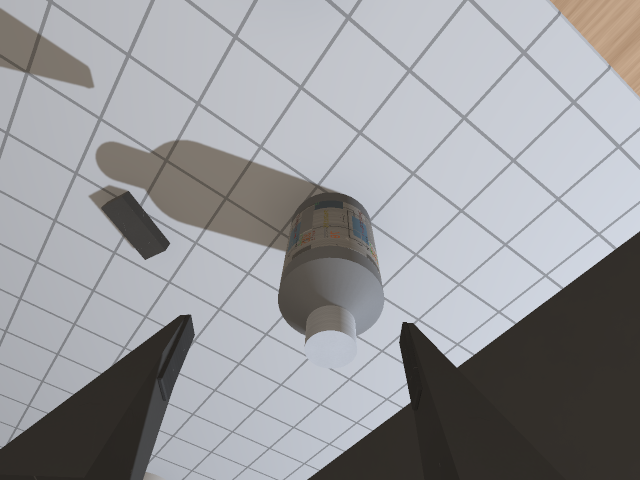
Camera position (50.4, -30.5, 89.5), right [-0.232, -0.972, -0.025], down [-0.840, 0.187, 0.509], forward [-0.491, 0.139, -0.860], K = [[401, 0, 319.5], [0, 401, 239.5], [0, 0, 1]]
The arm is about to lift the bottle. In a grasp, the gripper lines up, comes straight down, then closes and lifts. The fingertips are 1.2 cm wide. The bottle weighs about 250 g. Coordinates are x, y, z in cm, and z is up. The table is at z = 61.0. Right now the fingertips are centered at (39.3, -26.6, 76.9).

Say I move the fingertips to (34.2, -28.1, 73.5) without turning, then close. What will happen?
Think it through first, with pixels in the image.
Open fingertips: (274, 345) and (432, 350)
Their height above the table: 12.5 cm
Way in: clear.
The fingers overlap it by 0.6 cm from their tips.
Width at the pads: 2.7 cm
Once gripped, the pads press on it head-on.
Weight: about 250 g
Center of mass: (330, 266), 0.4 cm horizontally from the middle of where it's gripped
The pads can hold that.
Answer: It's held firmly, and lifts cleanly.
